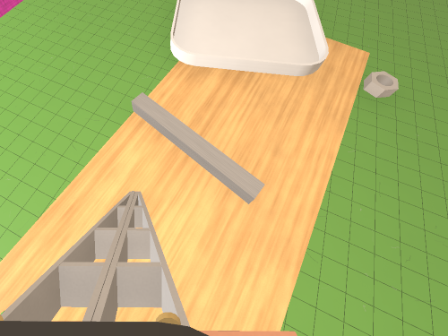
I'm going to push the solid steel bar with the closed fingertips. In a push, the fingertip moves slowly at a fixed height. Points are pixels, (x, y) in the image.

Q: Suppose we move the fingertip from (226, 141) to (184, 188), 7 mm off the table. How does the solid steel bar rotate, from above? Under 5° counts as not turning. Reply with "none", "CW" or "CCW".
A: CW
